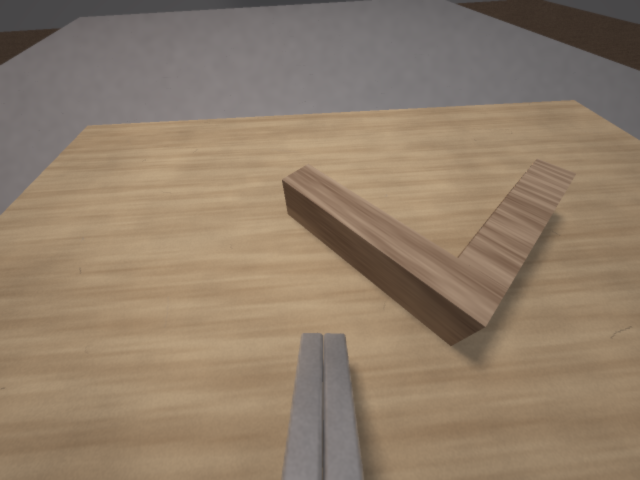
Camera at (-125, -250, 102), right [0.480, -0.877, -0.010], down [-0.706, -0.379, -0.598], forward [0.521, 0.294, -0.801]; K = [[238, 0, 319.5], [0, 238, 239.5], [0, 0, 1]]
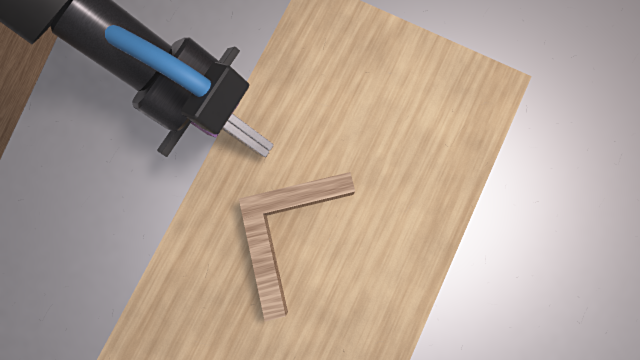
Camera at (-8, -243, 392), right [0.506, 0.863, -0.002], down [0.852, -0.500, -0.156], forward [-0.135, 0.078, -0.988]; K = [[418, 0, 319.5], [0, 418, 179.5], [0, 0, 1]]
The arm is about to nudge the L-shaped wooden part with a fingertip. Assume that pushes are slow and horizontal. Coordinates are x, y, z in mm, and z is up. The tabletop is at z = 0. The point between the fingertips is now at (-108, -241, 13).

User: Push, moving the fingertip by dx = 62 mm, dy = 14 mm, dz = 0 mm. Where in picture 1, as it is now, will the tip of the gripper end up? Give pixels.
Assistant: (357, 218)

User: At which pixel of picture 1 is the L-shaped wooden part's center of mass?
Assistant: (435, 235)

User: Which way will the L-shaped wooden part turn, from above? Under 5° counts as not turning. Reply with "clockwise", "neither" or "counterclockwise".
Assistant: clockwise

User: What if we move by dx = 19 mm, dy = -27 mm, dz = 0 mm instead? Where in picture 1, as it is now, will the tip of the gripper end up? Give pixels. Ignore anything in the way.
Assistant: (414, 337)
